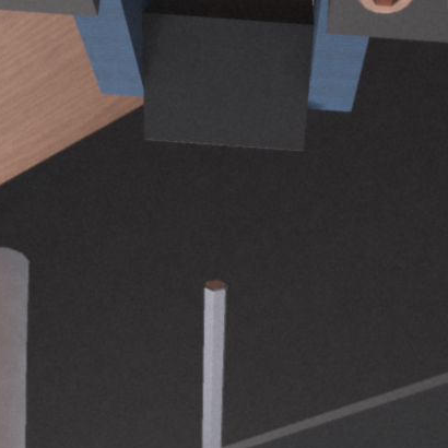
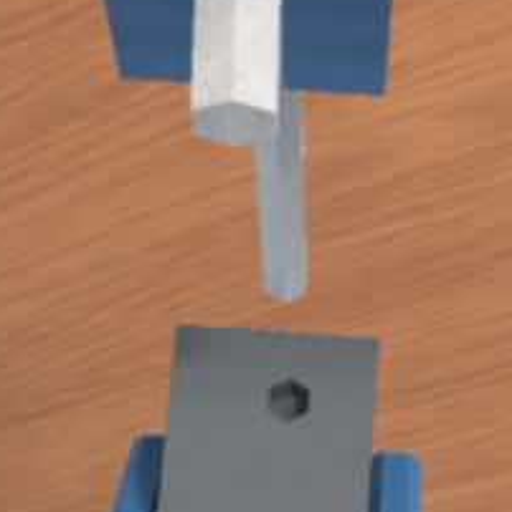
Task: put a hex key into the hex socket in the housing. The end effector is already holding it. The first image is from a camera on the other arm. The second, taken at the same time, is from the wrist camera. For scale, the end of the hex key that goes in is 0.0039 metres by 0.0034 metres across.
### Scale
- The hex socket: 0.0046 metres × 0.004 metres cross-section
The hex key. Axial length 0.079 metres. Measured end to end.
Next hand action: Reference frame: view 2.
Twist the hex key 3° clockwise, as seen from its rear end. Then slide it straight in.
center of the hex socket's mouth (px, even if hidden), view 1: (221, 110)
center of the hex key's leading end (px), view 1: (215, 284)
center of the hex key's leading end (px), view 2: (285, 283)
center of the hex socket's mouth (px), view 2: (288, 399)
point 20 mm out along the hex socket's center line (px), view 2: (285, 325)
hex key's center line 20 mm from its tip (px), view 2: (280, 175)
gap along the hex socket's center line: 29.8 mm
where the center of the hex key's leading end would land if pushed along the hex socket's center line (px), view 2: (289, 400)
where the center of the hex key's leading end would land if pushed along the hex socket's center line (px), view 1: (221, 110)
